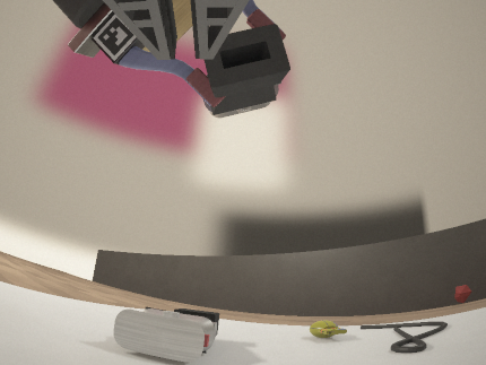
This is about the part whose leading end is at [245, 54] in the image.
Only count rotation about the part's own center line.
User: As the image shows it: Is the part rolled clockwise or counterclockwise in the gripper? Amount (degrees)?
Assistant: Clockwise, 31°
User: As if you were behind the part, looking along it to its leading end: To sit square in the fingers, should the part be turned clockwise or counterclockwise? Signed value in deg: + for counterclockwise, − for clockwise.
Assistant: -31
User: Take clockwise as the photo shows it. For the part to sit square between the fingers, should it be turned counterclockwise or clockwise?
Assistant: Counterclockwise
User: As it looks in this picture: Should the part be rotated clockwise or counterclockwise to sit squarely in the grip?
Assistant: Counterclockwise
